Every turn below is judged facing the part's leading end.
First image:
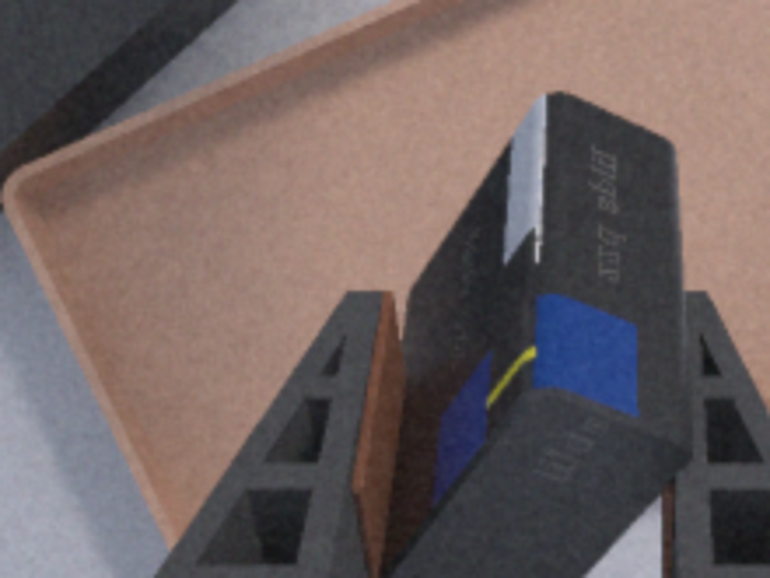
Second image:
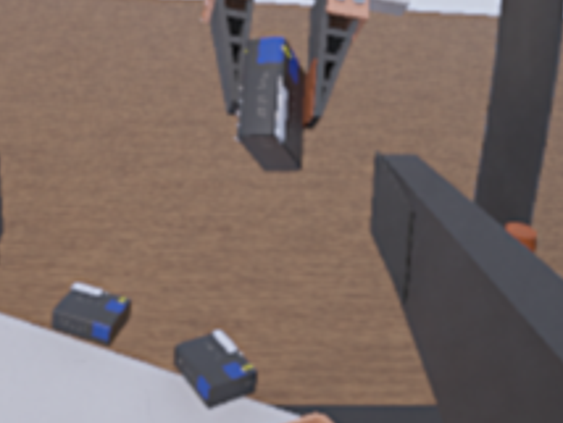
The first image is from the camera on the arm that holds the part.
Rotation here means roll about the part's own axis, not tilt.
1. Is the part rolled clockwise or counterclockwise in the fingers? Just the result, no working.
Counterclockwise
